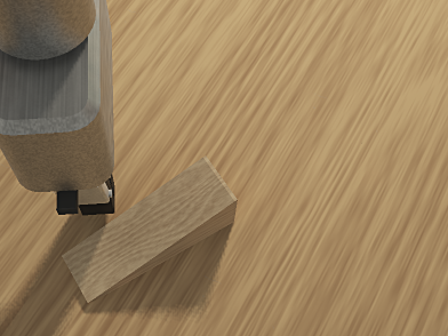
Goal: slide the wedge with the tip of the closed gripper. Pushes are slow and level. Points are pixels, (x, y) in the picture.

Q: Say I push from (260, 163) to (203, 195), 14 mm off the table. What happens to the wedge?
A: It slides along with almost no turn.
